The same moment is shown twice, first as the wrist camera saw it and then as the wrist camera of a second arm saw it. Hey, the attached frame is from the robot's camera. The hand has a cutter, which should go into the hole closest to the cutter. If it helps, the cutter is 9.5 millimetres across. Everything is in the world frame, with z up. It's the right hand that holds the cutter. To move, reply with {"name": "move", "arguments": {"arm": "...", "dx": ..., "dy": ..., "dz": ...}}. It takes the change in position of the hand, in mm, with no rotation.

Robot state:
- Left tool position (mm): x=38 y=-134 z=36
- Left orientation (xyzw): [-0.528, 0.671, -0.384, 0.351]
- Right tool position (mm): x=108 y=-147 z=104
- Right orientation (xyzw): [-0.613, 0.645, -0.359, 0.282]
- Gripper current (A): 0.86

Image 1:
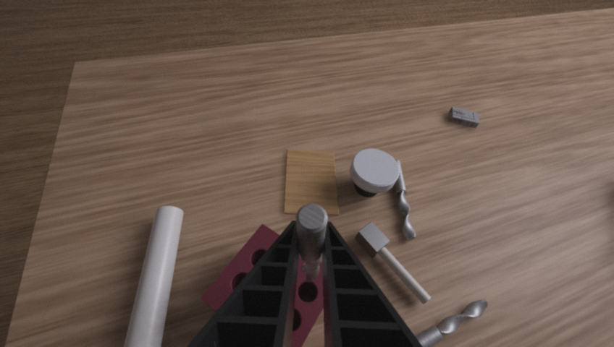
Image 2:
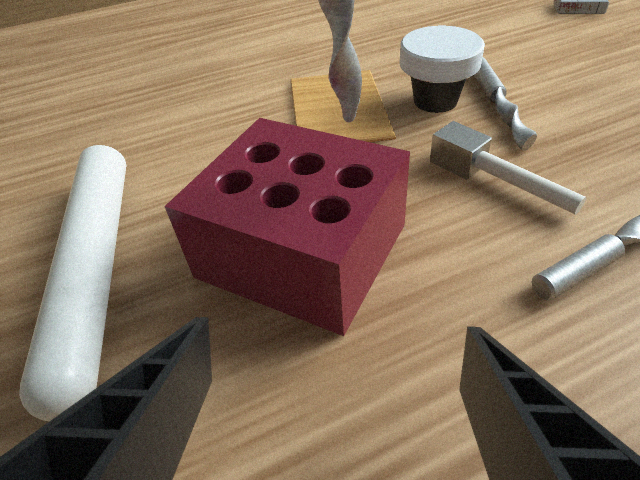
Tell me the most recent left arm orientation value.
[-0.528, 0.671, -0.384, 0.351]
